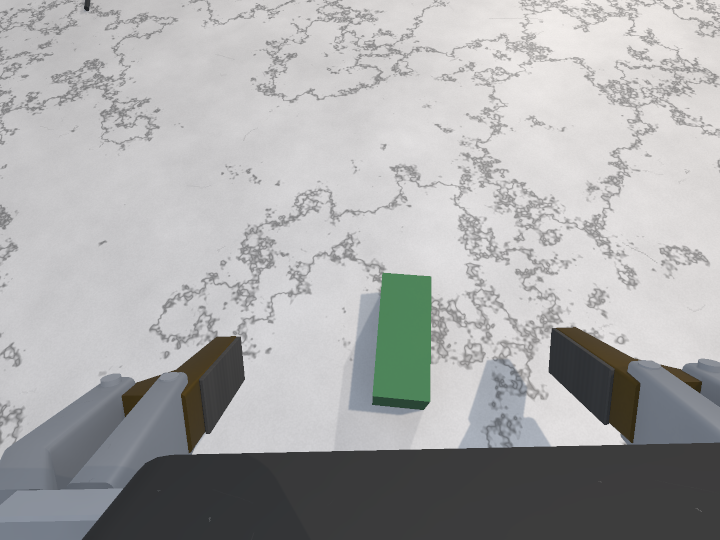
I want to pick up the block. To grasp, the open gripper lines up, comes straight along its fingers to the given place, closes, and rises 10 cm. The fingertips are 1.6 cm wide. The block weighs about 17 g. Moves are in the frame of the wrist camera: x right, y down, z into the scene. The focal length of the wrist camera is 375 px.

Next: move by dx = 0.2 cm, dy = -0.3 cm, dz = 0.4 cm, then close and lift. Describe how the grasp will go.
It slips out as the fingers close.
